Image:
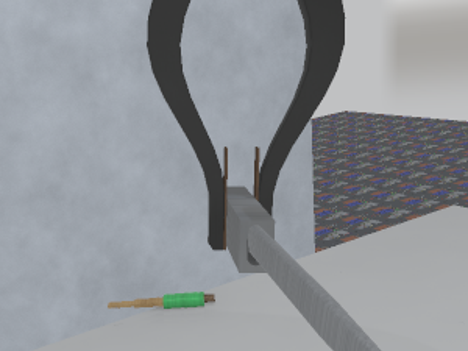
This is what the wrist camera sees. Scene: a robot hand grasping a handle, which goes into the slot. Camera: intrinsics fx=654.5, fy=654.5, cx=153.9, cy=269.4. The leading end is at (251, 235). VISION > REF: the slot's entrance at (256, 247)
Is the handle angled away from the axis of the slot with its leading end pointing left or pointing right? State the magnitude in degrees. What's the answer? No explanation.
5 degrees left
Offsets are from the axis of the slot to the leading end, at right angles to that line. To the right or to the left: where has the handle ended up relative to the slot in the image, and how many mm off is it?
To the left, 1.7 mm
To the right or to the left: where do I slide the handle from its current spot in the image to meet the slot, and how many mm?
To the right, 1.7 mm
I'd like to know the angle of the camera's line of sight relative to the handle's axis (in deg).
21
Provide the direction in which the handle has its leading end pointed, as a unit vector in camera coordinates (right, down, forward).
[-0.10, -0.31, 0.94]
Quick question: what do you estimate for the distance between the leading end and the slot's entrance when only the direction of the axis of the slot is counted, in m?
0.0003
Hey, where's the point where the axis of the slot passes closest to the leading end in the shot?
(257, 247)
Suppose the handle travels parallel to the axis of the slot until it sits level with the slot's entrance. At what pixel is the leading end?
(251, 235)
